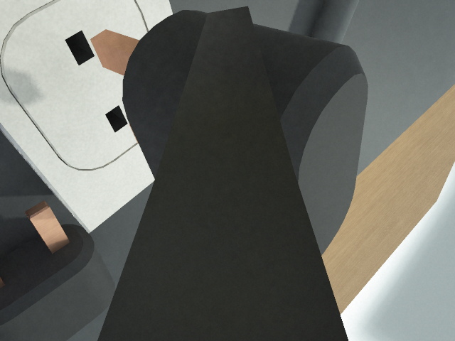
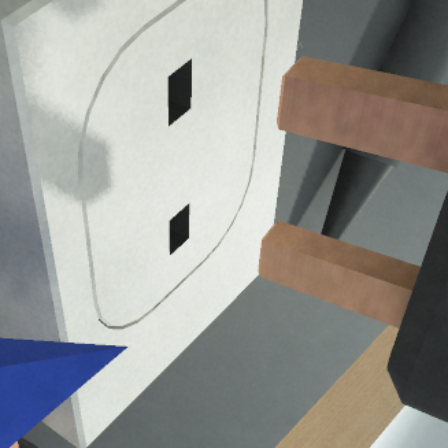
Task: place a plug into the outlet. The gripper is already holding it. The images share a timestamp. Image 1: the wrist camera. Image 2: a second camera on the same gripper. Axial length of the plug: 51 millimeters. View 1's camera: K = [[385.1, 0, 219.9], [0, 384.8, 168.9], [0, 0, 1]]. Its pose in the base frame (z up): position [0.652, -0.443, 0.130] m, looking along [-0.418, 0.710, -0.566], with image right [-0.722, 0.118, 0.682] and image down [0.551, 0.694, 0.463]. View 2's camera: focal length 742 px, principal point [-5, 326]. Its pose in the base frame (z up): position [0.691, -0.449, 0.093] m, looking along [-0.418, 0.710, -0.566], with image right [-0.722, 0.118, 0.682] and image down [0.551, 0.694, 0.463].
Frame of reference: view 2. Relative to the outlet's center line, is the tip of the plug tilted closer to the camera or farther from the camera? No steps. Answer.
Closer
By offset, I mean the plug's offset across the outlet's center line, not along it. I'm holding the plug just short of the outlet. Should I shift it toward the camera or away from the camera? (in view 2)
I should shift it away from the camera.
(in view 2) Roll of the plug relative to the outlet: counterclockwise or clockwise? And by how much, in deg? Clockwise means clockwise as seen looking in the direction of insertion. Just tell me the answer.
Clockwise, 1°
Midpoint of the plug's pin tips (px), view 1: [122, 92]
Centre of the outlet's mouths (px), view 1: [100, 86]
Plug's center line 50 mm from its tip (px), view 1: [324, 182]
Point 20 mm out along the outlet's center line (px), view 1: [145, 117]
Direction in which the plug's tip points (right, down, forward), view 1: [-0.76, -0.39, 0.52]
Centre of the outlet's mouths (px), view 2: [179, 167]
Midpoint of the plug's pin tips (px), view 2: [274, 177]
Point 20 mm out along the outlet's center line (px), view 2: [322, 226]
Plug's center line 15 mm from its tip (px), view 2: [411, 217]
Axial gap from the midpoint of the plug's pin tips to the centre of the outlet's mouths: 1.34 cm
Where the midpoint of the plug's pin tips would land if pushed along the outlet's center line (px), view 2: [179, 140]
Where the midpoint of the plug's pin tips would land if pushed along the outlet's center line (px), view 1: [92, 72]
